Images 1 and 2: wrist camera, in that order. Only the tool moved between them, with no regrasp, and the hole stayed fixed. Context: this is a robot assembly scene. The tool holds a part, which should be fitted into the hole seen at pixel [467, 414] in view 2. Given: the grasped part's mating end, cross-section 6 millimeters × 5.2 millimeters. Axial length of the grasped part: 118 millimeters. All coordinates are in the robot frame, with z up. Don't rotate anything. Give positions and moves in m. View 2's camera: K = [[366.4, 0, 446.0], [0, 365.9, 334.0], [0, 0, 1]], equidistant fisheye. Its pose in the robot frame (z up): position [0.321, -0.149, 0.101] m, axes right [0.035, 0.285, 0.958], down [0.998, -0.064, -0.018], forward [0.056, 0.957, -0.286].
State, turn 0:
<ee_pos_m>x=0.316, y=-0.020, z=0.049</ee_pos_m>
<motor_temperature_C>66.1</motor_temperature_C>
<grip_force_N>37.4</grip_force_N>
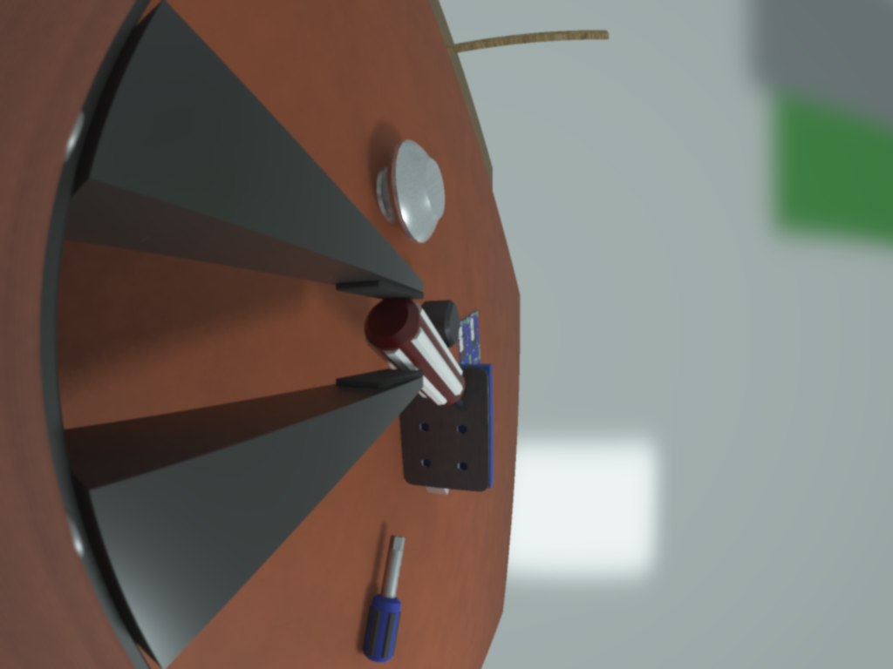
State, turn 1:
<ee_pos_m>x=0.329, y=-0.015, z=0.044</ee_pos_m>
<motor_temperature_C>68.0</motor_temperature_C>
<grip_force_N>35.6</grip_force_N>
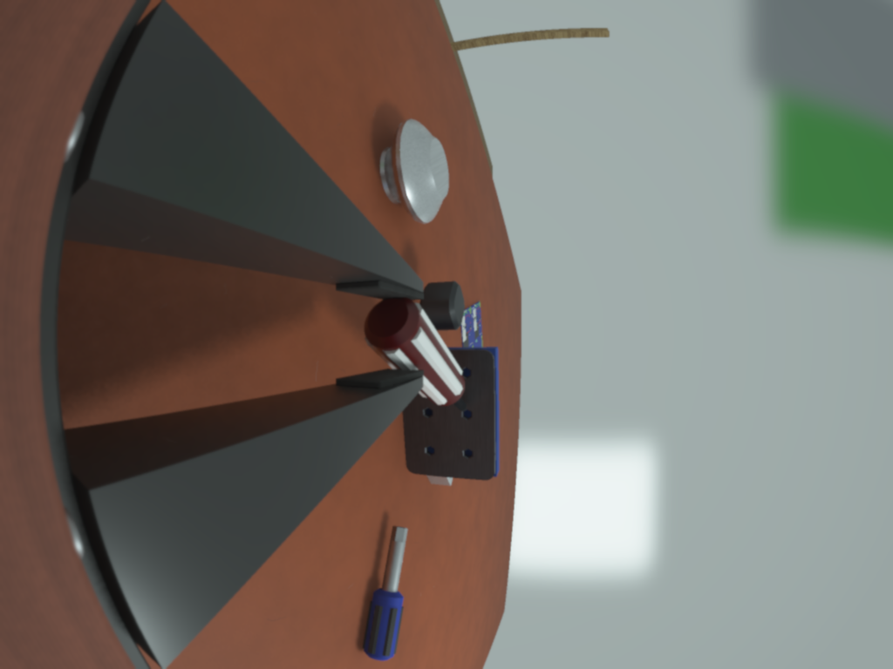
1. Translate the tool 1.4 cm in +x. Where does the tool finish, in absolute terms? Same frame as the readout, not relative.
x=0.343, y=-0.015, z=0.044

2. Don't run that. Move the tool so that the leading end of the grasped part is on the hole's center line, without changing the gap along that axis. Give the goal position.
x=0.335, y=-0.015, z=0.046
